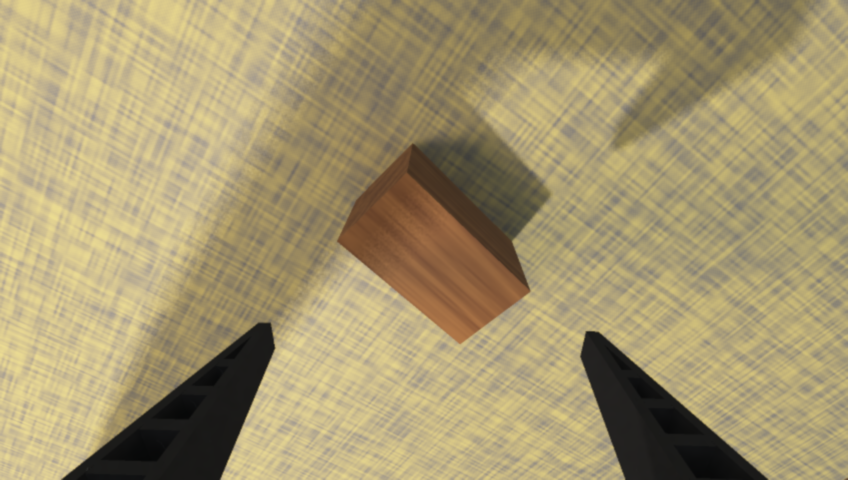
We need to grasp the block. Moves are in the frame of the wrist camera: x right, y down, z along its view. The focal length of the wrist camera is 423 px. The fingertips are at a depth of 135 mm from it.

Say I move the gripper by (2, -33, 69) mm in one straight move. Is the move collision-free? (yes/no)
yes
